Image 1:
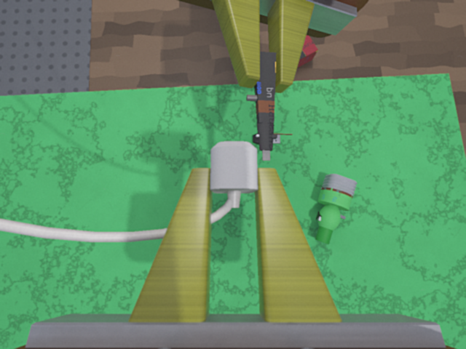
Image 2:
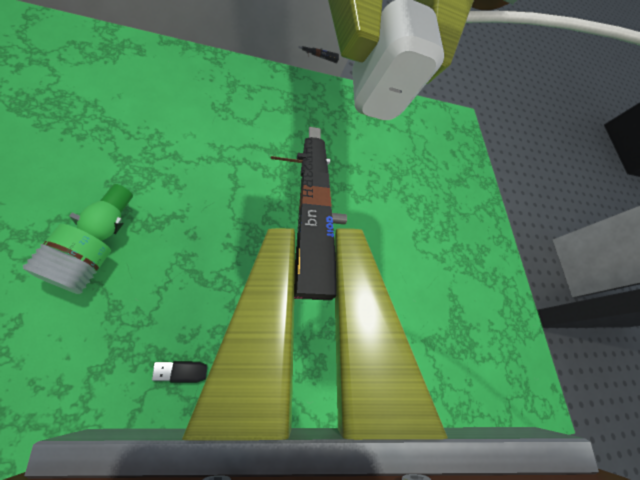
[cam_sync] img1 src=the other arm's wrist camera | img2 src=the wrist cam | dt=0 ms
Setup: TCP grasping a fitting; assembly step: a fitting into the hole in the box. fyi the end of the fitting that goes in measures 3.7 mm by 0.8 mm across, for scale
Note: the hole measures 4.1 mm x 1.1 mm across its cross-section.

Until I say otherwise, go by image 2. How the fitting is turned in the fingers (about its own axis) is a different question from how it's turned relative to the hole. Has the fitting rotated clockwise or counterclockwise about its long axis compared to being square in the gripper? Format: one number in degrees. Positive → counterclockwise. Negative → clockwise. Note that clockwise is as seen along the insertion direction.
-12

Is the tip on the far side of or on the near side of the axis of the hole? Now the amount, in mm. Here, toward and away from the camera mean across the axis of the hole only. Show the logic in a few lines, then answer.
Image 2: tip at (314, 128), hole at (395, 90)
Image 1: tip at (266, 160), hole at (233, 149)
Let g be the gap along the axis, d the offset away from image 2's camera, and s the offset to the right in image 2
s ≈ -24.2 mm
In image 2 it looks 5.4 mm out along the axis: 0.71 g + 0.7 d + 0.12 s = 5.4
In image 1 it looks -5.1 mm out along the axis: 0.97 g - 0.21 d + 0.12 s = -5.1
Solving: g = 0.2 mm, d = 11.6 mm
Final answer: 11.6 mm to the far side

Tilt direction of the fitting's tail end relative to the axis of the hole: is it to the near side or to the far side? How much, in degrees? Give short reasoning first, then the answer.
If it were straight, the fitting would be seen about 49° from end-on
It's seen about 49° from end-on
Its tail end leans 49 - 49 = 0°
Final answer: 0 degrees
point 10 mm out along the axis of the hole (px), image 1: (233, 124)
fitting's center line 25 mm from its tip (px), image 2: (314, 197)
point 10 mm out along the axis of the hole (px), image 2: (398, 118)
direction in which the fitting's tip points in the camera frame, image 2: [0.00, -0.92, 0.38]
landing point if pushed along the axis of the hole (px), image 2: (314, 128)
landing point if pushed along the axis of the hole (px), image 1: (266, 160)
